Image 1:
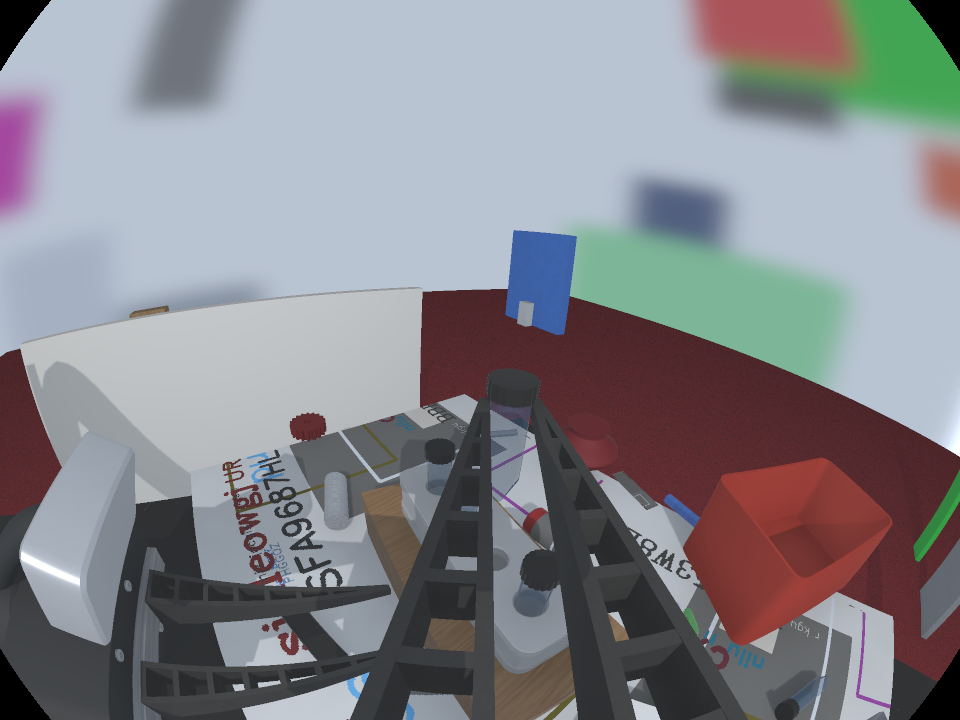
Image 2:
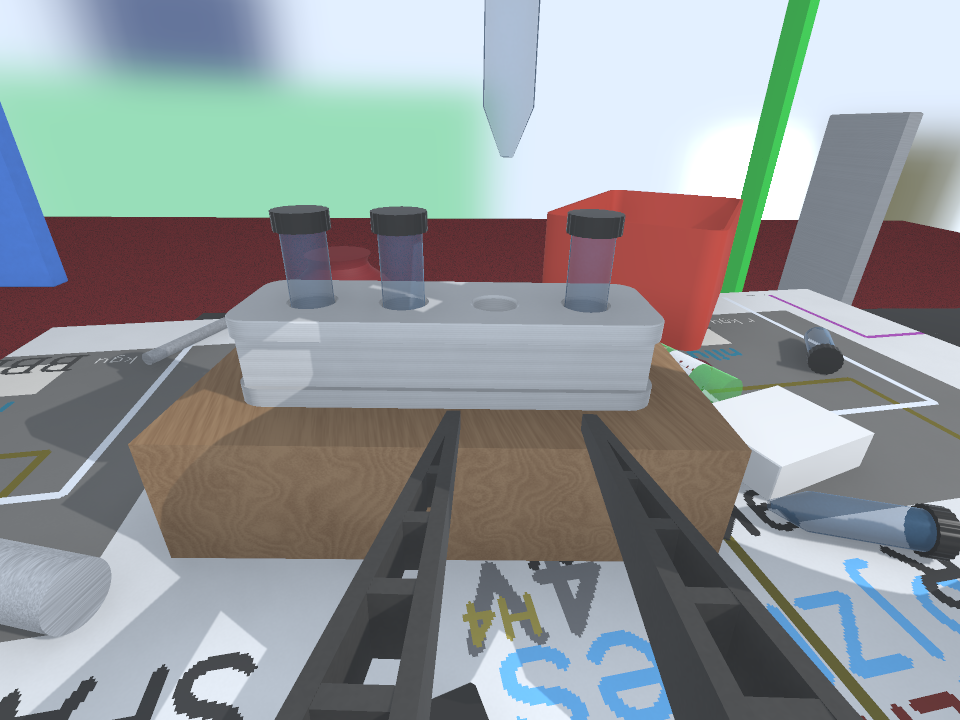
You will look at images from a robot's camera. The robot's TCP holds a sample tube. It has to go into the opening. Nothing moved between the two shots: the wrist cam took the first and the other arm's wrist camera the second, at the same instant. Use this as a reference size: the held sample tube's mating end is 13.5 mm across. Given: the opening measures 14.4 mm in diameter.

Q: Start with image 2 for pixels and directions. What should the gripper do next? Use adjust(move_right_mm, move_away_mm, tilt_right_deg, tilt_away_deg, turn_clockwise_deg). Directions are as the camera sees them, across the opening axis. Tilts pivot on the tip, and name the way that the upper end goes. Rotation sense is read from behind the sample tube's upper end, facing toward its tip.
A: adjust(-2.1, 4.8, 0, 0, 0)
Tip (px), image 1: (497, 498)
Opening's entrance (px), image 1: (493, 557)
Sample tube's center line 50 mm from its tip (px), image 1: (513, 380)
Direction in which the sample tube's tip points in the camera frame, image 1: [-0.08, 0.93, 0.35]
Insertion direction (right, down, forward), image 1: [-0.08, 0.93, 0.35]
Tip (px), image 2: (506, 157)
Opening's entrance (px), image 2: (494, 302)
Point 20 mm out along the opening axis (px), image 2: (496, 240)
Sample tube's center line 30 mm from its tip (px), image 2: (511, 24)
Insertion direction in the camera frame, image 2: [-0.01, 0.90, 0.44]
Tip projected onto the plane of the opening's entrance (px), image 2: (501, 308)
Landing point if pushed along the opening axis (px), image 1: (487, 564)
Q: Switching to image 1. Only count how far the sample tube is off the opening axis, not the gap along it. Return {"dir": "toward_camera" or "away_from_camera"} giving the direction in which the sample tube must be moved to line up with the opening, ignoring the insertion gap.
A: {"dir": "away_from_camera"}
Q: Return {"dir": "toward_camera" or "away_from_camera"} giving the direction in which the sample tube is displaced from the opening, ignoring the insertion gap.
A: {"dir": "toward_camera"}
